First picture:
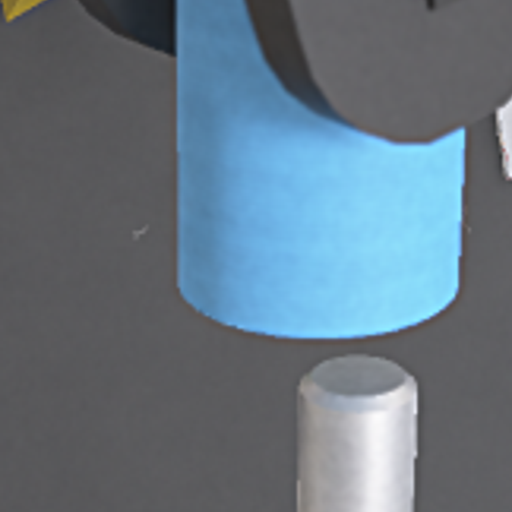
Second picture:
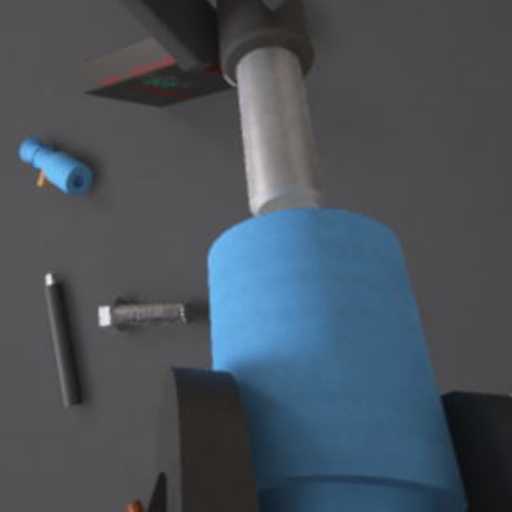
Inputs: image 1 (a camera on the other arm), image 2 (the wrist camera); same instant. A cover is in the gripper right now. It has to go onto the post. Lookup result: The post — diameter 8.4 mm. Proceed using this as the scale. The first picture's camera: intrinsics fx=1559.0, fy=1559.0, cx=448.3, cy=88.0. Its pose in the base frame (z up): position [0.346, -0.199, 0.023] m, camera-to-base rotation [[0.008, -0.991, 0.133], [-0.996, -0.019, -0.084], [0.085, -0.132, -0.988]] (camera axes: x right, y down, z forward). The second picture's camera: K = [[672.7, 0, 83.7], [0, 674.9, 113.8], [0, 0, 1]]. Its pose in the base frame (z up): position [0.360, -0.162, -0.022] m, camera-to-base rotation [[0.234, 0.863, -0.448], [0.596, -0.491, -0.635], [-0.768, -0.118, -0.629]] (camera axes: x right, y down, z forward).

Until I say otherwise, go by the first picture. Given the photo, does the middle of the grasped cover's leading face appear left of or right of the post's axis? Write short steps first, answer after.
Leading end at (319, 283), post at (358, 375)
Gap along the axis ≈ 8.2 mm
Pushed straight on, it lands at (316, 394)
Its miss has a component of 41.5 px left
Scale that way ≈ 14.21 px/mm
Offset = 41.5 / 14.21 = 2.9 mm
Final answer: Left
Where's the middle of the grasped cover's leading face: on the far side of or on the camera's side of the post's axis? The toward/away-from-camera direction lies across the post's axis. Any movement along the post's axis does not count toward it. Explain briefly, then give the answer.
The first picture: leading end at (319, 283), post at (358, 375)
The second picture: leading end at (301, 257), post at (288, 211)
Let g be the gap along the axis, d the offset away from the first picture's camera, and s the offset to the right in the first picture
s ≈ -2.9 mm
In the first picture it looks 6.1 mm out along the axis: 0.9 g + 0.43 d + 0.01 s = 6.1
In the second picture it looks 0.7 mm across the axis (right is positive): 0.58 d - 0.82 s = 0.7
Solving: g = 8.2 mm, d = -2.9 mm
Final answer: Camera's side
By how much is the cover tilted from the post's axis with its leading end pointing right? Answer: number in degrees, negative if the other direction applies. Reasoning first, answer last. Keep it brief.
Leading end at (319, 283)
10 mm back along its center line: (321, 143)
If it were straight, that would be at (321, 143)
The difference has a component of 0.0 px right
At about 15.08 px/mm, that's 0.0 / 15.08 = 0.0 mm
Its tail end leans asin(0.0 / 10) = 0° that way
Final answer: 0
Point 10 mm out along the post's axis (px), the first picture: (362, 244)
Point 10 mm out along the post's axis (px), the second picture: (299, 291)
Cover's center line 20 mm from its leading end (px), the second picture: (332, 470)
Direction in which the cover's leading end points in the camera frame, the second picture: [0.08, -0.75, 0.66]
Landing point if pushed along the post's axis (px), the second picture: (291, 190)
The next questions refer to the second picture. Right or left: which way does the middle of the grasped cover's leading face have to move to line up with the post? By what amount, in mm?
Left, 0.7 mm
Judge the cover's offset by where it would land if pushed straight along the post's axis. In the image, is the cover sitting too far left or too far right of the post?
Right
